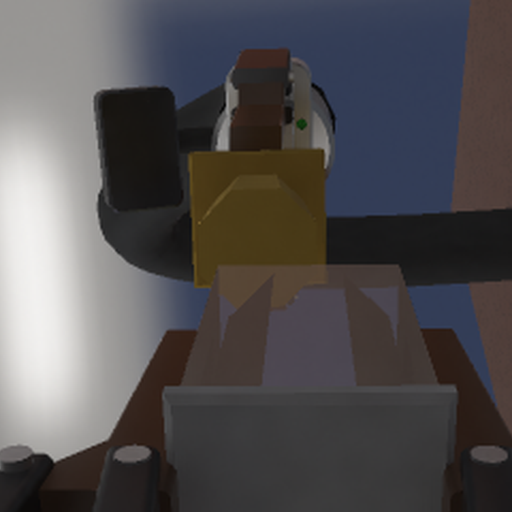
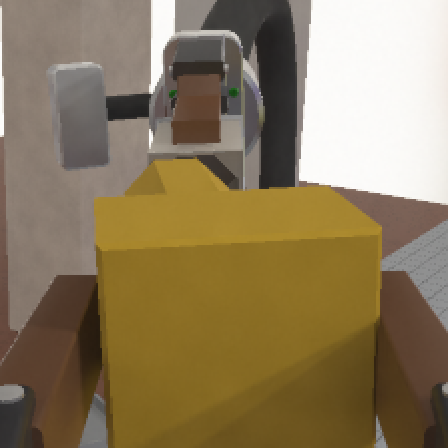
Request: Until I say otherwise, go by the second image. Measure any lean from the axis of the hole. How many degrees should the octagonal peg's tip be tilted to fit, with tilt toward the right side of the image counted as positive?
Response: 8°
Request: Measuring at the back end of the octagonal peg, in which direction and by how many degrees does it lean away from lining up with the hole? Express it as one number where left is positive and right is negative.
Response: -8°
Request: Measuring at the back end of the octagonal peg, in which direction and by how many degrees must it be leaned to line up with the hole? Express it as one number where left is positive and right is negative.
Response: +8°
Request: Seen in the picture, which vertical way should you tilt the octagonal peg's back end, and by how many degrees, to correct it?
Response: Down, 3°
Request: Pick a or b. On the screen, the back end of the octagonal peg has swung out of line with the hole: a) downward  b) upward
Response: b
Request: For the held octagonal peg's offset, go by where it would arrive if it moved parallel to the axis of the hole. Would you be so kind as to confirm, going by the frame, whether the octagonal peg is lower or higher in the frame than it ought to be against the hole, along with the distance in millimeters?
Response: Higher, 12.7 mm
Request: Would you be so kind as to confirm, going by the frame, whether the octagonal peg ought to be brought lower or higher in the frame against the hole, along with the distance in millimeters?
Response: Lower, 12.7 mm
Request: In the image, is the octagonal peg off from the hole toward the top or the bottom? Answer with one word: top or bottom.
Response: top
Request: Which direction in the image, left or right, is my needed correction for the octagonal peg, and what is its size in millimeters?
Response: Right, 4.1 mm
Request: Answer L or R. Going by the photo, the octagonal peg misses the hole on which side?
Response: L
